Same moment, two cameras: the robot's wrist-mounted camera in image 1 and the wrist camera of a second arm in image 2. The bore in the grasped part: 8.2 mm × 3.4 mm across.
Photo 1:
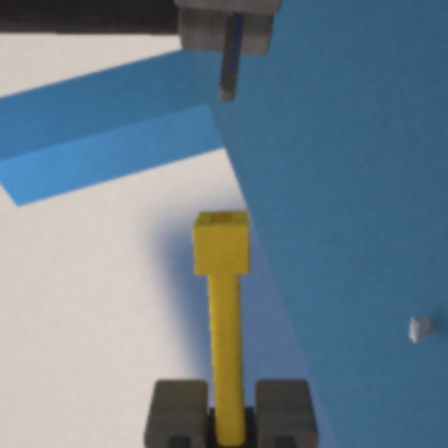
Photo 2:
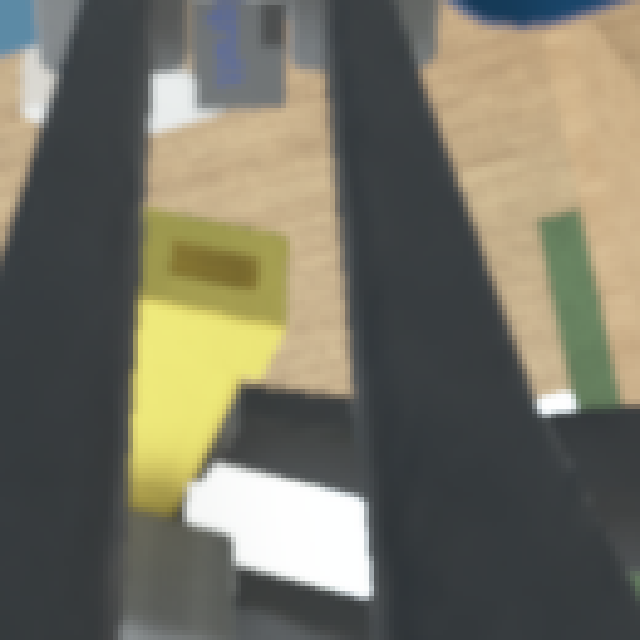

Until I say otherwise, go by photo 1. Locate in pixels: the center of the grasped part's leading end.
x=221, y=217
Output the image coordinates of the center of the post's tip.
x=226, y=96
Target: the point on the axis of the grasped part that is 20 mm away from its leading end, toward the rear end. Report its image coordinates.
x=226, y=321
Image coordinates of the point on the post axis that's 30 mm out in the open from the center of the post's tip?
x=205, y=270
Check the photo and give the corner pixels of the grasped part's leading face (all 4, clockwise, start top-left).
x=198, y=211, x=247, y=209, x=249, y=225, x=192, y=227
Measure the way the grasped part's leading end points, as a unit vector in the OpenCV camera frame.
[-0.03, -0.94, -0.33]
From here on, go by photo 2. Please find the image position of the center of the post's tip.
x=239, y=103
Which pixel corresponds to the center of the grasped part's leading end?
x=214, y=265
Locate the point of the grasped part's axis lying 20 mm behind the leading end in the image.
x=165, y=380
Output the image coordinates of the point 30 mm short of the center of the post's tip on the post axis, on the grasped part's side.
x=242, y=355
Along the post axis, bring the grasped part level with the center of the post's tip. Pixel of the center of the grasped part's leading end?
x=210, y=89
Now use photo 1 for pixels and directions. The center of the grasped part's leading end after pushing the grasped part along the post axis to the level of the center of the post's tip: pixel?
x=235, y=102
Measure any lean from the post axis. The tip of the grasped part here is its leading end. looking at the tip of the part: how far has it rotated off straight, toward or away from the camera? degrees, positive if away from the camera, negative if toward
-15°
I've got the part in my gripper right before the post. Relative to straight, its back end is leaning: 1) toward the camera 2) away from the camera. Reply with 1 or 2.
2
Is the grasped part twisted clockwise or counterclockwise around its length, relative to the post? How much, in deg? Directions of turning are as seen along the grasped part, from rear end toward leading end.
Counterclockwise, 3°
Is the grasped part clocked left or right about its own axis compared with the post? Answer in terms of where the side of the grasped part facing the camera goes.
Left
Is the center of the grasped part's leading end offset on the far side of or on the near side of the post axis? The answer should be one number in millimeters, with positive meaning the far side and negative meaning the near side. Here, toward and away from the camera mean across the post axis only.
2
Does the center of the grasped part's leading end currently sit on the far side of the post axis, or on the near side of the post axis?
Far side
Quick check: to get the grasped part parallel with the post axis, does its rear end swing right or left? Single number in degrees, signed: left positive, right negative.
9
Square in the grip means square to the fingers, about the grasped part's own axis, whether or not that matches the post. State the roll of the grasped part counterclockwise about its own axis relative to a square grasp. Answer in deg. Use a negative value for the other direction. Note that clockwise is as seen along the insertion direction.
1
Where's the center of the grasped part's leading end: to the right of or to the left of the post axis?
Right
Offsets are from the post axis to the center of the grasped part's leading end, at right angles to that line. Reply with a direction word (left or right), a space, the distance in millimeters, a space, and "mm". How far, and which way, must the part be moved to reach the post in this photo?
left 2 mm
